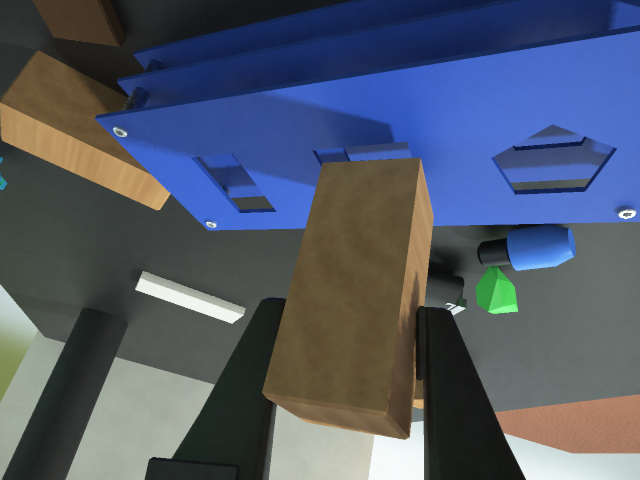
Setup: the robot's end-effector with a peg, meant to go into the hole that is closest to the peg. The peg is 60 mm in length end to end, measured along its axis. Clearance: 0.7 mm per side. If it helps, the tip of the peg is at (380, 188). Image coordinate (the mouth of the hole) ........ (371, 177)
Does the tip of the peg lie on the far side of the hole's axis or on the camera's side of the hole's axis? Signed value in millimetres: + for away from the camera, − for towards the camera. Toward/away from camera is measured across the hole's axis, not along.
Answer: -5.3
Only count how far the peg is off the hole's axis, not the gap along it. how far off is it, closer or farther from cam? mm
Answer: closer, 5.3 mm
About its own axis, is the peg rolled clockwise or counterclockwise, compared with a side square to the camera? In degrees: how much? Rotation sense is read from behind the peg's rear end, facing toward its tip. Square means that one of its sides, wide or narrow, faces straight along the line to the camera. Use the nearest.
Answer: 19° counterclockwise
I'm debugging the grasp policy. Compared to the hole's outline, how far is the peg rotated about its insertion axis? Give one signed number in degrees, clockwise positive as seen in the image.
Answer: 2°
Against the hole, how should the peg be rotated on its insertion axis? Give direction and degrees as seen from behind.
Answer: Anticlockwise 2°
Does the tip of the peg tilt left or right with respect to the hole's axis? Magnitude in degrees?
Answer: 0°
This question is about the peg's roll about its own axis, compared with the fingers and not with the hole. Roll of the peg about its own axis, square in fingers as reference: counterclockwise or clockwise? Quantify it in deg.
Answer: 16° counterclockwise
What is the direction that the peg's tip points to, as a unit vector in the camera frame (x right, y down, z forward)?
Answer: [0.21, -0.85, 0.48]
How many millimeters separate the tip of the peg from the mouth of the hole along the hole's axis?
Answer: 7.2 mm
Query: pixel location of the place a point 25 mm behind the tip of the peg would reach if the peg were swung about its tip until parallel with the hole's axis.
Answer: (366, 271)
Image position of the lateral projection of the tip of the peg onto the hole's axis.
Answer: (367, 197)
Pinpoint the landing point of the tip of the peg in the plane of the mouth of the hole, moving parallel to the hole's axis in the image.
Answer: (384, 167)
